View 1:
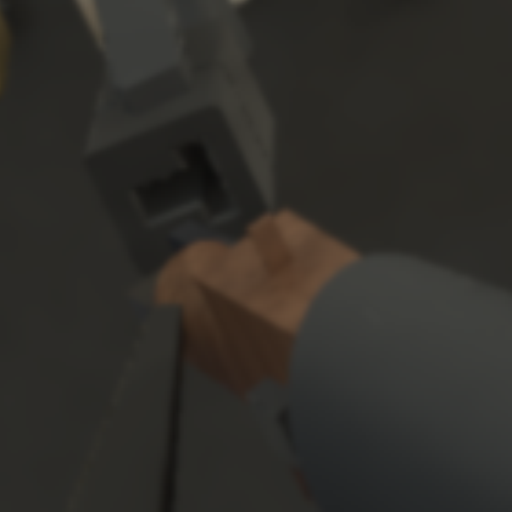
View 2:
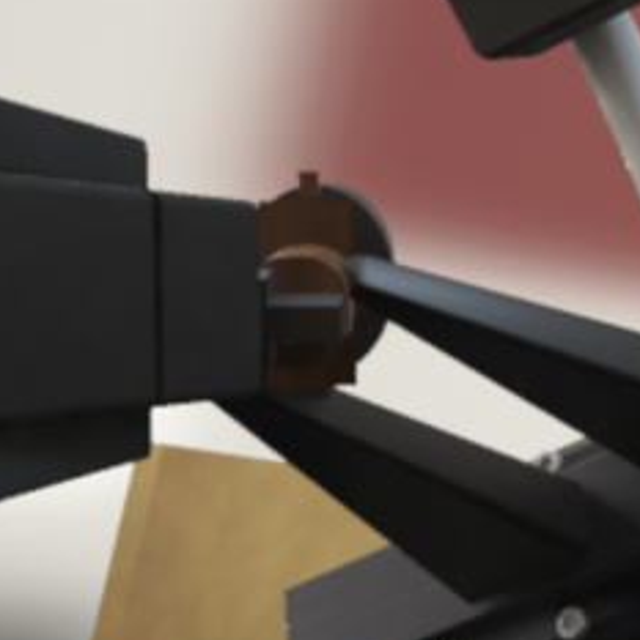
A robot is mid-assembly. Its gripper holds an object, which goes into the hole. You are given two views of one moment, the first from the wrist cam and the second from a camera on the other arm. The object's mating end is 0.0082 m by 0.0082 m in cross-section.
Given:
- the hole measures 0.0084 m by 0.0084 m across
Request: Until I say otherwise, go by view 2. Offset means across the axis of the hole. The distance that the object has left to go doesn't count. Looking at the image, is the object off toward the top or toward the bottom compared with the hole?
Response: It's off toward the bottom of the image.
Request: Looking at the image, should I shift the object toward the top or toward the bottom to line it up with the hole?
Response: Shift it toward the top of the image.
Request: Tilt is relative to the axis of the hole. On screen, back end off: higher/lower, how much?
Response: Higher, 6°
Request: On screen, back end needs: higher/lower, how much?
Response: Lower, 6°
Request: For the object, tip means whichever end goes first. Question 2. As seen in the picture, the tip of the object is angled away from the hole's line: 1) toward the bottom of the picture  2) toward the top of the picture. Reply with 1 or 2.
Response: 1
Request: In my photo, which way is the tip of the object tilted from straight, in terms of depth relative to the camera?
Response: Toward the camera
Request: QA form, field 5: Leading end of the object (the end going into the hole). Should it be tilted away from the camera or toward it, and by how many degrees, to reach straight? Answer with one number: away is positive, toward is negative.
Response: 31°
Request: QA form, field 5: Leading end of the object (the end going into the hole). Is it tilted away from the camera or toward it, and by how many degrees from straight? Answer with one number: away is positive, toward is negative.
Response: -31°
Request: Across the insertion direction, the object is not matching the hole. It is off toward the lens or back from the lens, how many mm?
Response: Toward the lens, 1 mm.
